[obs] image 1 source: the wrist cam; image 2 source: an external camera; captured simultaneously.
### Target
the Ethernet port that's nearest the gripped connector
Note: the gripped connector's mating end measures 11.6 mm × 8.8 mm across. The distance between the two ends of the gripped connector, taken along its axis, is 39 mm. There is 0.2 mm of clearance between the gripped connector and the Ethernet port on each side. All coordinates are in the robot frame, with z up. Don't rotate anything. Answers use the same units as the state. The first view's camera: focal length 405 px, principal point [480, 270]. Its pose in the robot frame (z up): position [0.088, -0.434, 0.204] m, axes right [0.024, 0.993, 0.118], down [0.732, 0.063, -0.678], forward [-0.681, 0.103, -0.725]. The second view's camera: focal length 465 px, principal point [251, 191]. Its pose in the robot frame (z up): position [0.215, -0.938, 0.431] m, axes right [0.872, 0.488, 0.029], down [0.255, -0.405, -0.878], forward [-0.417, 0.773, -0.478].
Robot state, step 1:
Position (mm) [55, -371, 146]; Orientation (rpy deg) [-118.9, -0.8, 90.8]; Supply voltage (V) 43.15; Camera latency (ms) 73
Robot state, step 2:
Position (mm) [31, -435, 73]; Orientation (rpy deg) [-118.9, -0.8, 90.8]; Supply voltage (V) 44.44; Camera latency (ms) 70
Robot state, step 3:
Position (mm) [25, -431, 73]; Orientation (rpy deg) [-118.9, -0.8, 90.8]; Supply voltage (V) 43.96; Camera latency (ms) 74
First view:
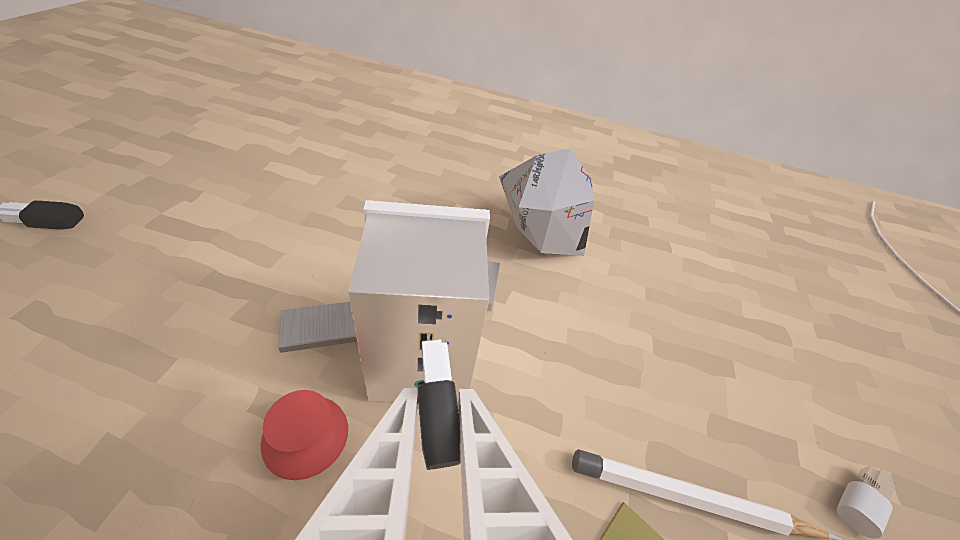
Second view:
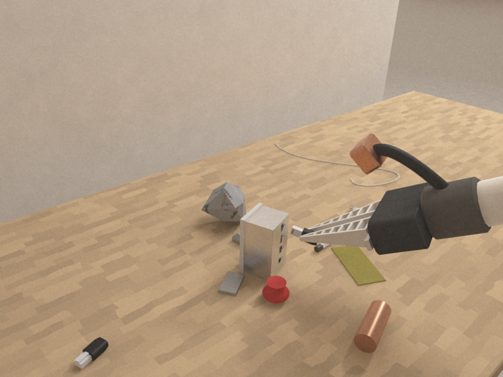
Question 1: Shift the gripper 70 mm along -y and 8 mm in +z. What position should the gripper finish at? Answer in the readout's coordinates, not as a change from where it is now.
[25, -501, 81]
